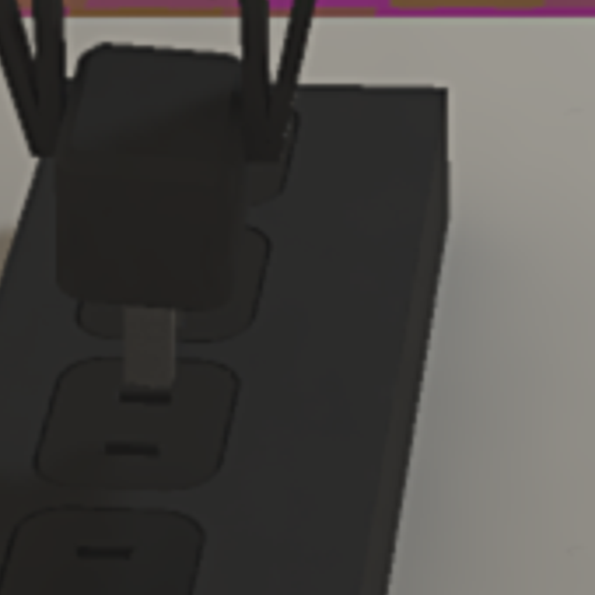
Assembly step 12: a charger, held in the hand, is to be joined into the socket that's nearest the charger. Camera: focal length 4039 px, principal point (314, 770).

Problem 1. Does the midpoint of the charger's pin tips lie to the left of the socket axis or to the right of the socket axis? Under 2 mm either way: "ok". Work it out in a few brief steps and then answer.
Tip at (154, 353), socket at (137, 422)
Gap along the axis ≈ 14.1 mm
Pushed straight in, it lands at (160, 440)
Its miss has a component of 21.8 px to the right
Scale that way ≈ 7.28 px/mm
Offset = 21.8 / 7.28 = 3.0 mm
Final answer: Right
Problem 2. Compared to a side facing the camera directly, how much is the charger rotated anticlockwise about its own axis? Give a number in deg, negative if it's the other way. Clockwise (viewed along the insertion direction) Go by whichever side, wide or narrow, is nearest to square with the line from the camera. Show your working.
Across its tip, its midline runs from (131, 351) to (177, 355)
Square to the camera, that would run from (131, 353) to (177, 353)
So it's rolled about 7° clockwise
Final answer: -7
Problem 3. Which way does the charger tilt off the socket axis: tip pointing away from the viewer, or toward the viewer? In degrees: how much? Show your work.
Tip at (154, 353)
30 mm back along its center line: (155, 174)
If it were straight, that would be at (140, 159)
The difference has a component of 13.8 px toward the viewer
At about 3.93 px/mm, that's 13.8 / 3.93 = 3.5 mm
Its top leans asin(3.5 / 30) = 7° that way, so its tip points away from the viewer
Final answer: Away, 7°
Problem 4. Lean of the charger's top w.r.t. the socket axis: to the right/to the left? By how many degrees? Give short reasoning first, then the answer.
Tip at (154, 353)
30 mm back along its center line: (155, 174)
If it were straight, that would be at (140, 159)
The difference has a component of 13.4 px to the right
At about 7.71 px/mm, that's 13.4 / 7.71 = 1.7 mm
Its top leans asin(1.7 / 30) = 3° that way, so its tip points to the left
Final answer: Right, 3°
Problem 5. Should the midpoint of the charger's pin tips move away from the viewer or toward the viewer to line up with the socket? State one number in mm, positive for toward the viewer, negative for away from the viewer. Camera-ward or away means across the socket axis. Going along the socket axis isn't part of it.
-4.8
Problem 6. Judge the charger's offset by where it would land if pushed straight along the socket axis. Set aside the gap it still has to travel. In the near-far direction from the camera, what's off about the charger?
It's too near the camera.
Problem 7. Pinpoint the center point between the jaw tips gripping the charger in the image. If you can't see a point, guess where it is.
(157, 152)
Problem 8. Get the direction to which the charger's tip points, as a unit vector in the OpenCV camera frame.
[-0.03, 0.70, 0.71]
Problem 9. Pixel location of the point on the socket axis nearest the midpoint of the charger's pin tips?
(130, 335)
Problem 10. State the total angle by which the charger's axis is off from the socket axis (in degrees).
7°
